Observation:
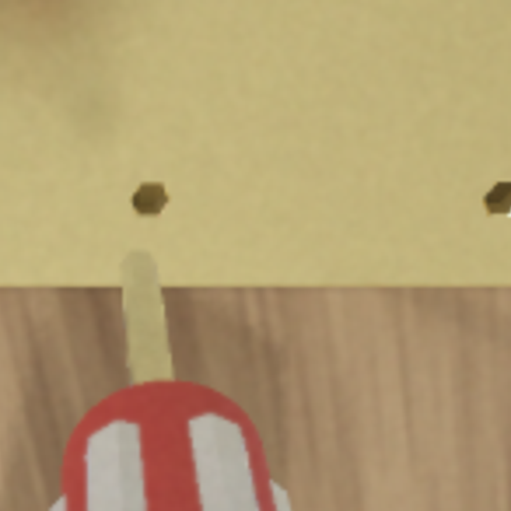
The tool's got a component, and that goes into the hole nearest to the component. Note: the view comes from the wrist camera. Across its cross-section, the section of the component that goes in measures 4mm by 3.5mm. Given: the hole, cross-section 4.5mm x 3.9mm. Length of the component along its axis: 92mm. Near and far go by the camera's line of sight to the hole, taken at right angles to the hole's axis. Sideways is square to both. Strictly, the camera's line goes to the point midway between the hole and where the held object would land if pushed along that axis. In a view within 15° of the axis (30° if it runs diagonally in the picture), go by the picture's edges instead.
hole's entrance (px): (150, 201)
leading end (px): (138, 264)
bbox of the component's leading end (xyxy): [120, 248, 156, 280]
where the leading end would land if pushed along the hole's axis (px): (116, 186)
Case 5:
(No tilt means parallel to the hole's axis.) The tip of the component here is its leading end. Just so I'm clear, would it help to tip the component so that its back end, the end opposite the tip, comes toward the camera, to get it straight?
No
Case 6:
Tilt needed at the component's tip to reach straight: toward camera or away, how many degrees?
Toward, 4°
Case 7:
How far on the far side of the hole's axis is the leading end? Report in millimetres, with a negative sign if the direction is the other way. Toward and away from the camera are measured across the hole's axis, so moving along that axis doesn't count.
-3
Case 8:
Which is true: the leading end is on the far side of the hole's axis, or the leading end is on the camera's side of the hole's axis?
camera's side
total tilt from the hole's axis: 5°
